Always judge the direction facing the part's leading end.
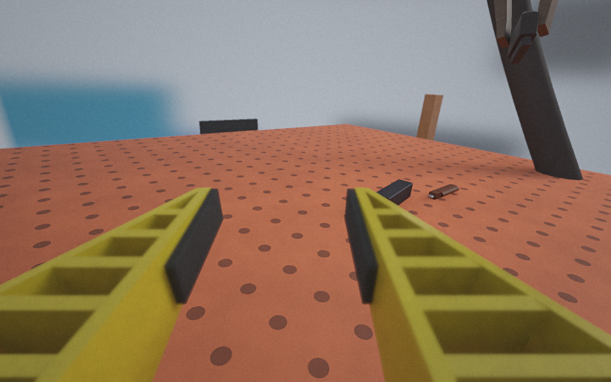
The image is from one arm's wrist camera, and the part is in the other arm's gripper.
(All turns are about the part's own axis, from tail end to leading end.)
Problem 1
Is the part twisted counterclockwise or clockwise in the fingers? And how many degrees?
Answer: 28° clockwise
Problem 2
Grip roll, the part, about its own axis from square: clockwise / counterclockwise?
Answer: Clockwise
